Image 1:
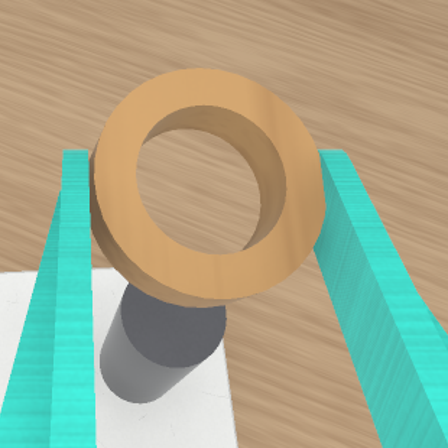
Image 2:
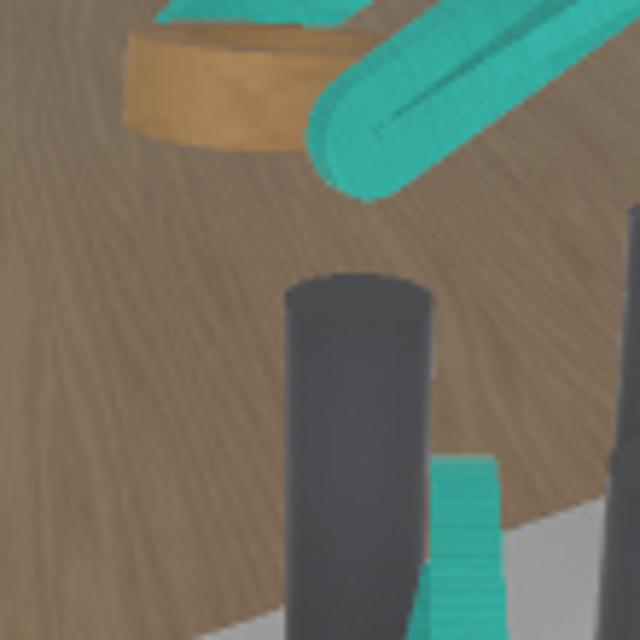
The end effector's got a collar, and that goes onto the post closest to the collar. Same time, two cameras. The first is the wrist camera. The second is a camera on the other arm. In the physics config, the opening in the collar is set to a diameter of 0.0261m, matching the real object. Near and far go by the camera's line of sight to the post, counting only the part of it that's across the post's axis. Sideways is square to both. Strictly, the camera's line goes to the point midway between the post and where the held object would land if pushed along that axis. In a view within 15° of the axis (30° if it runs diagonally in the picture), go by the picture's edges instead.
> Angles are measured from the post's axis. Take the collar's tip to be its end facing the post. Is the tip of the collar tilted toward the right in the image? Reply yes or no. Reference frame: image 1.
no
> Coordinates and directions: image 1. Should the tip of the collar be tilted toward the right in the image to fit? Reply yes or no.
yes
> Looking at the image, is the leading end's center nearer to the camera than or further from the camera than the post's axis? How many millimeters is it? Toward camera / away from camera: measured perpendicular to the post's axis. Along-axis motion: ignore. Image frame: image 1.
Further, 12.8 mm
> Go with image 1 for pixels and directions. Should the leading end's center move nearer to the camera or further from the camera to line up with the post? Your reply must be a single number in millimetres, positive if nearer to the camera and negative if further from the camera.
12.8
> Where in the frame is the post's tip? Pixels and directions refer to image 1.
(173, 312)
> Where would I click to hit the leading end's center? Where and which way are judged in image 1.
(192, 195)
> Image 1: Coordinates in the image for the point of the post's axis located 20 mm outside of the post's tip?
(190, 288)
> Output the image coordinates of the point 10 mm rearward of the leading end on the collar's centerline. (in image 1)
(207, 181)
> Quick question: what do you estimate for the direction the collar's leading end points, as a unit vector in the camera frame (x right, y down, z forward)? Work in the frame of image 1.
[-0.11, 0.36, 0.93]
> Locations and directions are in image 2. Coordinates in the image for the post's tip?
(358, 299)
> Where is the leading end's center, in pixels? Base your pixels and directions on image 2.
(269, 129)
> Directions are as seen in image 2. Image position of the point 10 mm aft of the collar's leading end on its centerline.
(273, 57)
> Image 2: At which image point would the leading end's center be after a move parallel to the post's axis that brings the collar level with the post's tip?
(269, 318)
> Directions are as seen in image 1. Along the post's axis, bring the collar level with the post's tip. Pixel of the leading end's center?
(169, 241)
